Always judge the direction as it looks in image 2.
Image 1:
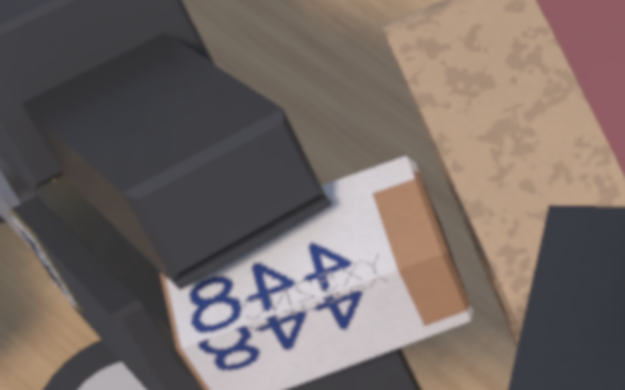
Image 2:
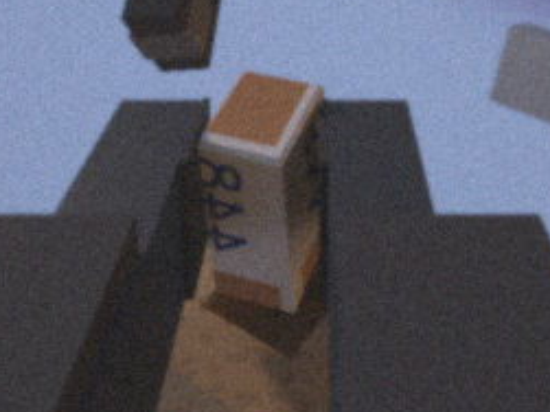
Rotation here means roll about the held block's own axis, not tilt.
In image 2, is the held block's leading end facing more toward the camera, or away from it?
Away
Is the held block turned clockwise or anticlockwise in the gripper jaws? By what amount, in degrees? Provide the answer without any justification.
Clockwise, 19°
